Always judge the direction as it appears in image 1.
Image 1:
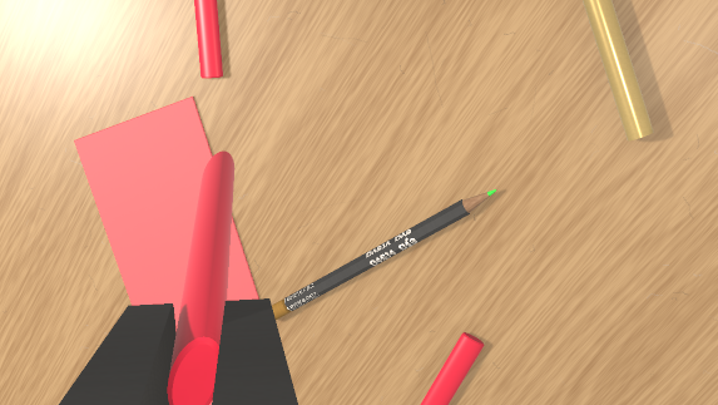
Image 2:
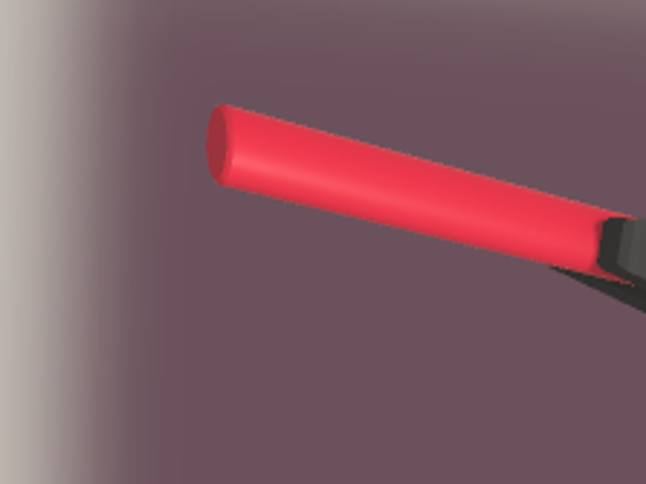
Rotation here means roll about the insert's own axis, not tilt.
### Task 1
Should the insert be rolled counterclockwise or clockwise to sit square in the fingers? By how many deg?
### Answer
21 degrees counterclockwise
